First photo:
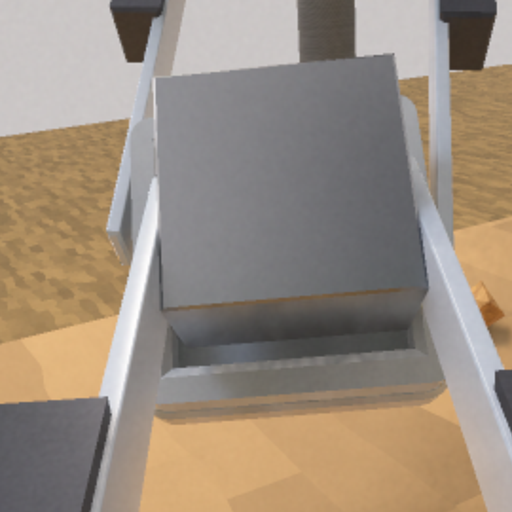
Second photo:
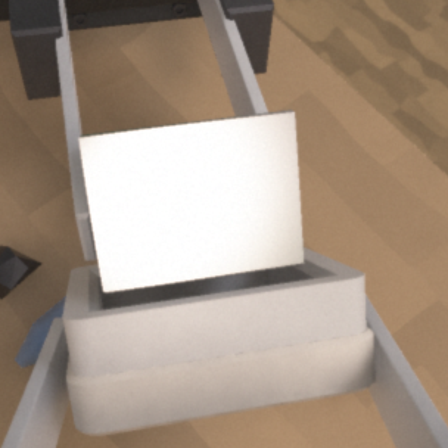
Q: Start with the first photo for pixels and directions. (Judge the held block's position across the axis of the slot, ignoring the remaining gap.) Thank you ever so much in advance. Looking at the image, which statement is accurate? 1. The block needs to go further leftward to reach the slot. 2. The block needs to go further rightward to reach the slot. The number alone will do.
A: 1
